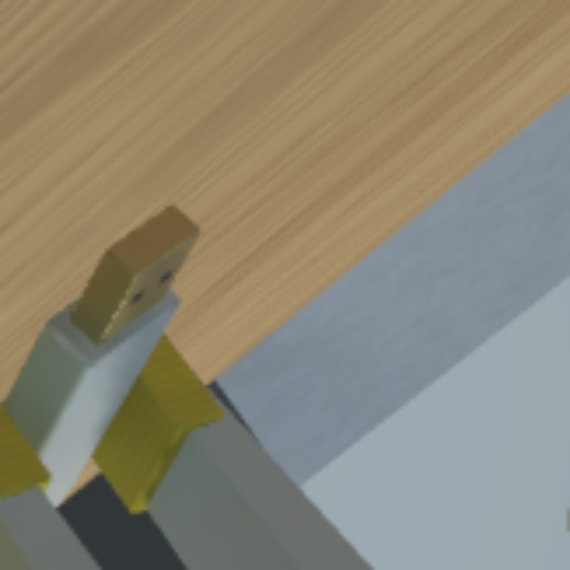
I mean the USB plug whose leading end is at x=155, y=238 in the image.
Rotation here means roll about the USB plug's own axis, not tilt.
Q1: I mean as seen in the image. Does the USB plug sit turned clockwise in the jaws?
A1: no
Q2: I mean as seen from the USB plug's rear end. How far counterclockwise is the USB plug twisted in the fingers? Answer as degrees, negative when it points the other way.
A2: -15
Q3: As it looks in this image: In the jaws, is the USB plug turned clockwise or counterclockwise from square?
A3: counterclockwise
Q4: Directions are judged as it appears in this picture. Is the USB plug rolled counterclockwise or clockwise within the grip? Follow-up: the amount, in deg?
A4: 15 degrees counterclockwise
